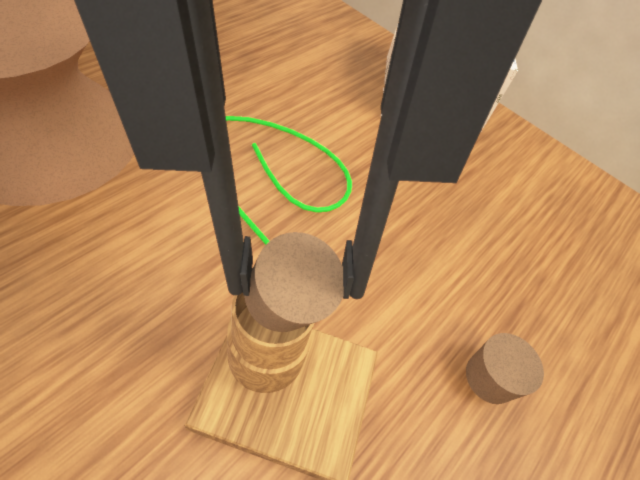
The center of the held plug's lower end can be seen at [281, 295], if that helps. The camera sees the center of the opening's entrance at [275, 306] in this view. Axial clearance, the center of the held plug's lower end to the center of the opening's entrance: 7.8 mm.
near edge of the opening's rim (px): [268, 343]
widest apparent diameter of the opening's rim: 79 px
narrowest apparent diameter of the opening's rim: 71 px

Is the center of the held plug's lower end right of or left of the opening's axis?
right

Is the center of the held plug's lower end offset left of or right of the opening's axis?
right

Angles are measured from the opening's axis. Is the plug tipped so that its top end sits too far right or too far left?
right

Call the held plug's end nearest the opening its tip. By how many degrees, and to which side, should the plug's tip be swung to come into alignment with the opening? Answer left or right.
13 degrees, right
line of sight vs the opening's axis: 26°

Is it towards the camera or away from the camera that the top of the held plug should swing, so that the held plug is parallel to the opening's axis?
away

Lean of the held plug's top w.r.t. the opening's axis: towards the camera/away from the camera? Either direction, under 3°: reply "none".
towards
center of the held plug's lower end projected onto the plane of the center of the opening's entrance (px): [279, 303]
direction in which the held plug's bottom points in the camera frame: [-0.36, 0.37, 0.86]
